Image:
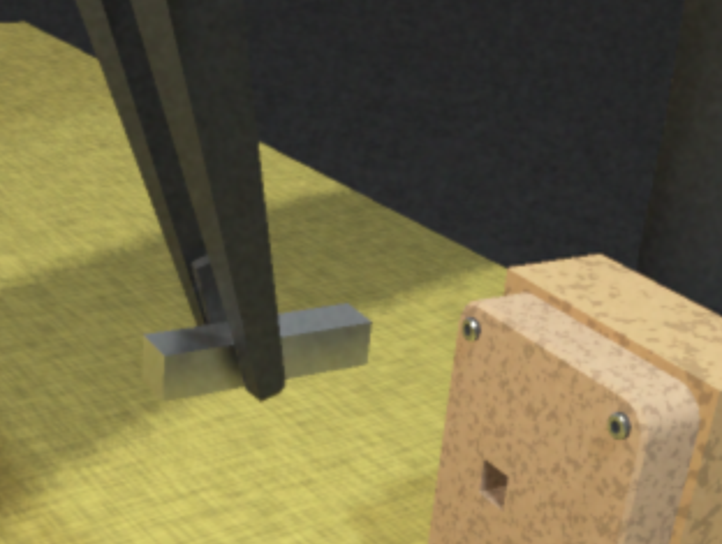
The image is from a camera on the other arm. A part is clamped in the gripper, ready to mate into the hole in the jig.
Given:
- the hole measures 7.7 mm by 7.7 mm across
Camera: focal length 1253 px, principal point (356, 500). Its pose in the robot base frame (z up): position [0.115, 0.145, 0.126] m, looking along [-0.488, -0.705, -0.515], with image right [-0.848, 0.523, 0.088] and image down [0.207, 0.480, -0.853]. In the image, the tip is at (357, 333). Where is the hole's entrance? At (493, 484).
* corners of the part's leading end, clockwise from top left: (347, 303), (372, 321), (367, 364), (343, 345)
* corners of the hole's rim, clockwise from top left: (484, 458), (508, 477), (502, 511), (479, 492)
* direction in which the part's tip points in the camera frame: [0.85, -0.21, 0.49]
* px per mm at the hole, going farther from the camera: 3.0
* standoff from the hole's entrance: 39 mm
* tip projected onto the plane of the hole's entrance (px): (551, 301)

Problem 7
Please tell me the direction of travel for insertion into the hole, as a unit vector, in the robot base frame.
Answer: [-1.00, 0.00, 0.00]

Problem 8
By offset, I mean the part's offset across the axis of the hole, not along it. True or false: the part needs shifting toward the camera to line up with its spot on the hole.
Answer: False

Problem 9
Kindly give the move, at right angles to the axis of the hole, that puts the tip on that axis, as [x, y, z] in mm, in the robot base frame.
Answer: [0.0, -6.8, -40.6]
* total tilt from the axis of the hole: 0°
